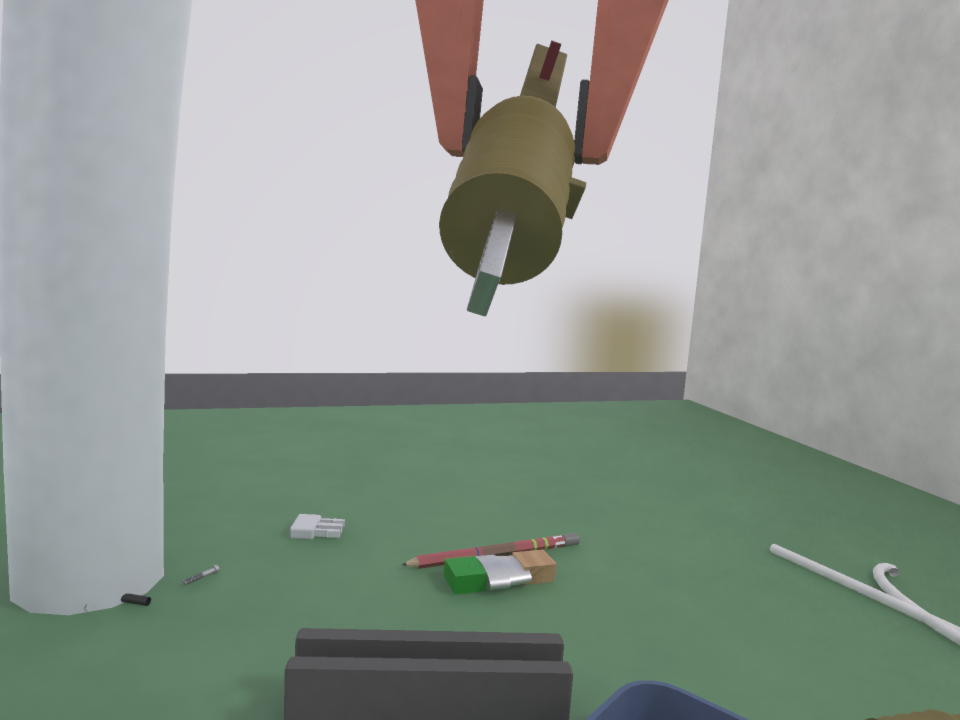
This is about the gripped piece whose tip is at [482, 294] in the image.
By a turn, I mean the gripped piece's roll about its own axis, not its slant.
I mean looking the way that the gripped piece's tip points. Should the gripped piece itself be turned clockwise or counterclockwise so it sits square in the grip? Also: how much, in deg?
Clockwise, 18 degrees
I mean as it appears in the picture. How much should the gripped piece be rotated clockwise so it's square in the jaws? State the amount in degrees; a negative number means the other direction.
-18
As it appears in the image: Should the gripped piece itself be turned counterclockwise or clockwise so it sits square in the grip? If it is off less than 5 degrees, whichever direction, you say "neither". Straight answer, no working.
Counterclockwise
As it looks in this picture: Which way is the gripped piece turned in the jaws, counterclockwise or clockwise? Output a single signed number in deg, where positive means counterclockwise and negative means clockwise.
-18
